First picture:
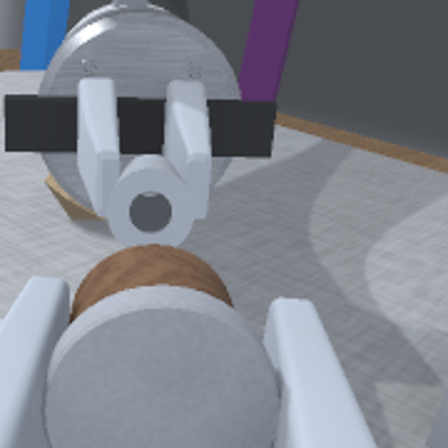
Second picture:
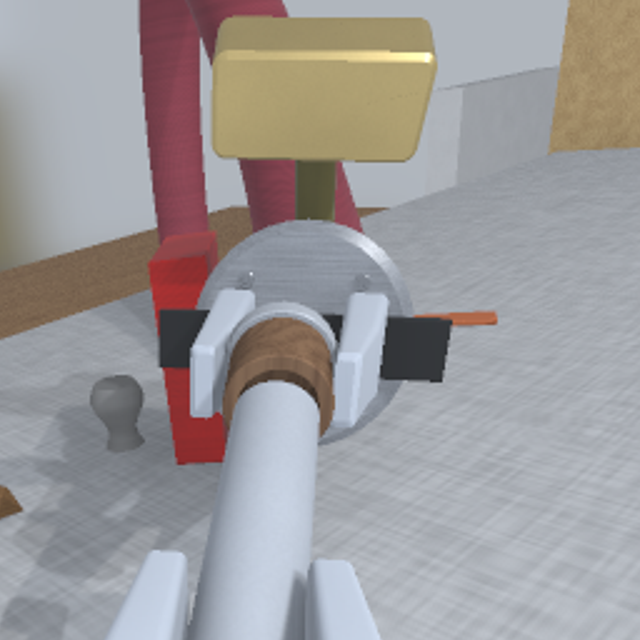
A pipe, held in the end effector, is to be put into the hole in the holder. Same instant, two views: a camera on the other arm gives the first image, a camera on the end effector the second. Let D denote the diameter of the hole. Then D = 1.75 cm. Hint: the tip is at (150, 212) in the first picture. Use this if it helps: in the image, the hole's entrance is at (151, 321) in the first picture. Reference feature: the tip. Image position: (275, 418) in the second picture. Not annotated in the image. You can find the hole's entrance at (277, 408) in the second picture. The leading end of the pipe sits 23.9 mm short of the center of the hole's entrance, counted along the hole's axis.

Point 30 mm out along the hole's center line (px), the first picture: (144, 257)
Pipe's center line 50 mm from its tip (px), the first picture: (149, 188)
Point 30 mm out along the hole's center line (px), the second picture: (273, 485)
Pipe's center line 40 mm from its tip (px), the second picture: (253, 587)
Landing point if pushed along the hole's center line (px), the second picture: (279, 362)
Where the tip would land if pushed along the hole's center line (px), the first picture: (157, 254)
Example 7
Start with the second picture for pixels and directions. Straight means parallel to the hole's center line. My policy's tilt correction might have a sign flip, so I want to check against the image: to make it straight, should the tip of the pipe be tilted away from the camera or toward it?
The tip should be tilted away from the camera.
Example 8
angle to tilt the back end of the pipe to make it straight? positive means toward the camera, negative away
+7°
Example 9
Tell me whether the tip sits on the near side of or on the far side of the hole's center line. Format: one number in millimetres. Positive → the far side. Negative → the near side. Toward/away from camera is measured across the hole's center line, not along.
-10
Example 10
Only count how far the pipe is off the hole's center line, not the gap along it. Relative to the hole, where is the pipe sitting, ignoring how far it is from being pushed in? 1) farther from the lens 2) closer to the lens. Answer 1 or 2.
2
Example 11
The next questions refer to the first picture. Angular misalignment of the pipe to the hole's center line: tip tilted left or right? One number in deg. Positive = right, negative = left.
-1
